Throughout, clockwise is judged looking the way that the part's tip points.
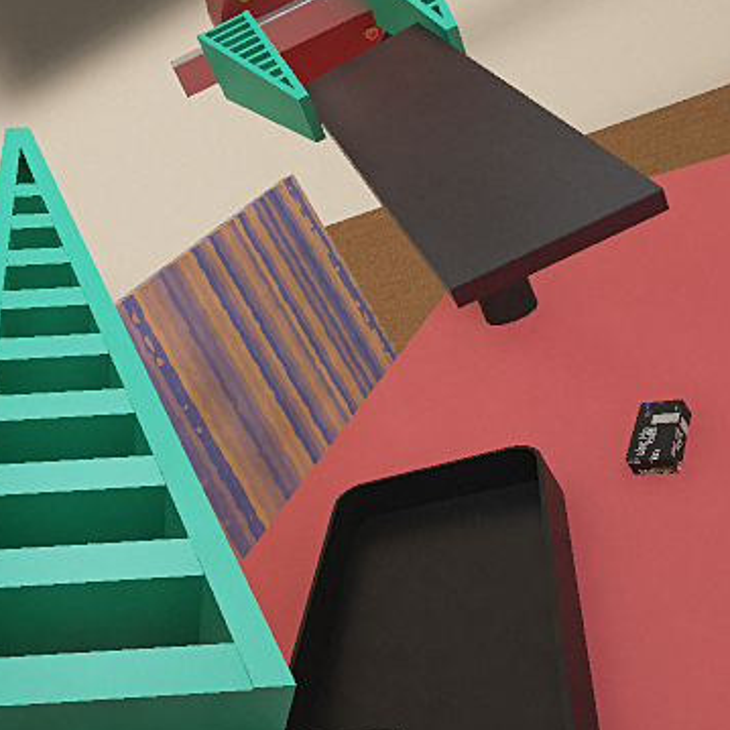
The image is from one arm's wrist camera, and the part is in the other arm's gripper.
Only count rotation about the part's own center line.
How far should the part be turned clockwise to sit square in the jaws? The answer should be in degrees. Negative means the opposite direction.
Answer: -5
